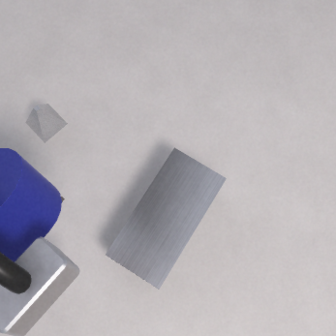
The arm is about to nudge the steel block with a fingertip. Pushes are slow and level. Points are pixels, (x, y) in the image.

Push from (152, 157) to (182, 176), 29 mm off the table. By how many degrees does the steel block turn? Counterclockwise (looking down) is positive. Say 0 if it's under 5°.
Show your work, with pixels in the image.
In the image, it goes mostly right.
The center of mass is at (166, 220).
The push's line passes above the center of mass.
Pushing right, above the center of mass, turns it clockwise.
Answer: -16
